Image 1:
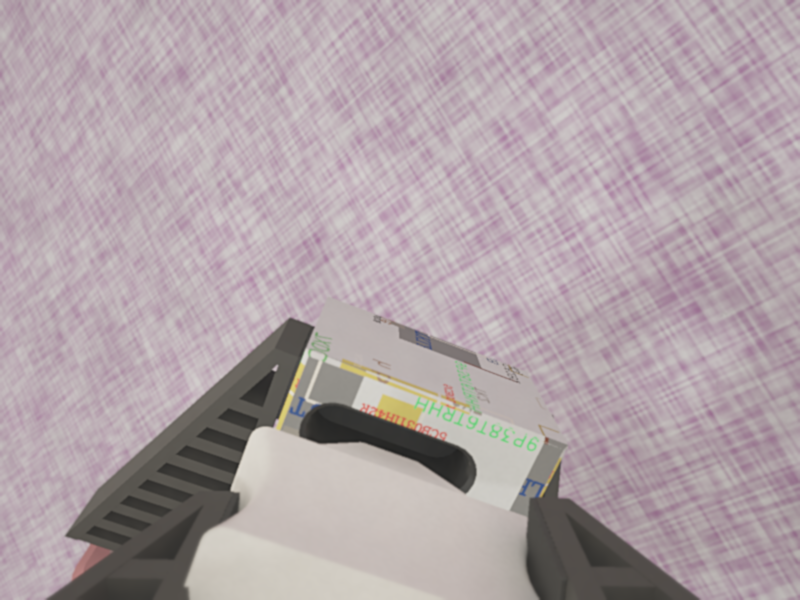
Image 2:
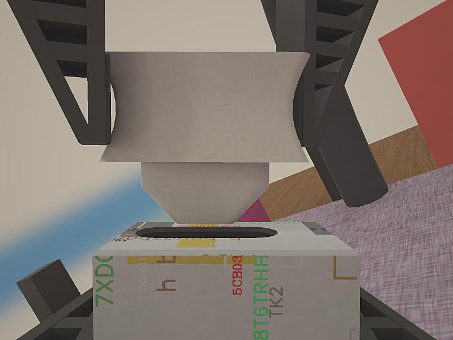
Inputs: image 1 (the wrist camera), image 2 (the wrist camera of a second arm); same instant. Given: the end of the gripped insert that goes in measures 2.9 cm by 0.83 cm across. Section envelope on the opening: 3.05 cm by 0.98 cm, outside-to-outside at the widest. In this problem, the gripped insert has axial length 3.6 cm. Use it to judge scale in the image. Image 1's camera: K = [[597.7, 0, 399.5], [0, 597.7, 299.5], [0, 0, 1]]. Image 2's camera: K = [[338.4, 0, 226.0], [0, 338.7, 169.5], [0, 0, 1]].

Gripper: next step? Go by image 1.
It's lined up and straight, so slide it straight in.

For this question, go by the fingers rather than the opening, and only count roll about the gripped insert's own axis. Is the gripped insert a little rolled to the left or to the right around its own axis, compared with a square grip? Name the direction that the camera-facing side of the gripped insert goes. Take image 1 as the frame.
right
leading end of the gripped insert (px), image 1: [386, 461]
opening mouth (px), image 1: [388, 453]
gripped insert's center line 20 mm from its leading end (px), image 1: [384, 538]
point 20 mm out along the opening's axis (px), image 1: [387, 525]
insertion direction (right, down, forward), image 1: [-0.01, -0.26, 0.97]
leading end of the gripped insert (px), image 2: [205, 222]
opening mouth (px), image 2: [206, 231]
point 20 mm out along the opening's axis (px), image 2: [206, 144]
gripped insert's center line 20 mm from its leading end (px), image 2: [205, 134]
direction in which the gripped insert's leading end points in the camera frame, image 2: [0.00, 1.00, 0.04]
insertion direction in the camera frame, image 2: [0.00, 1.00, 0.03]
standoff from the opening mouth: 2.2 mm
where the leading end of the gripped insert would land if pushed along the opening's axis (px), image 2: [205, 232]
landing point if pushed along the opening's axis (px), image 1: [386, 455]
